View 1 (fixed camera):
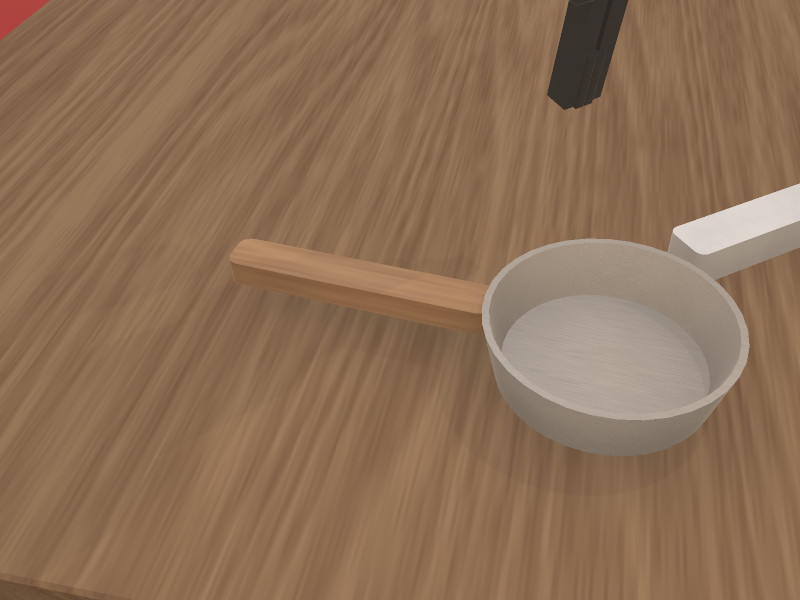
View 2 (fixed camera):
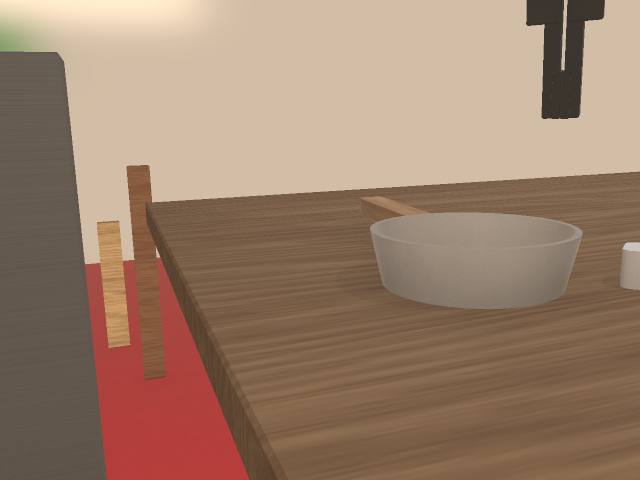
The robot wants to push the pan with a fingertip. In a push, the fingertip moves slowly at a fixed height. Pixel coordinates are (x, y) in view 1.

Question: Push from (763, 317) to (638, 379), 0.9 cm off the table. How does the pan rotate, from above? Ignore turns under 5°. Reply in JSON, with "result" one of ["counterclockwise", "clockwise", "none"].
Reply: {"result": "clockwise"}
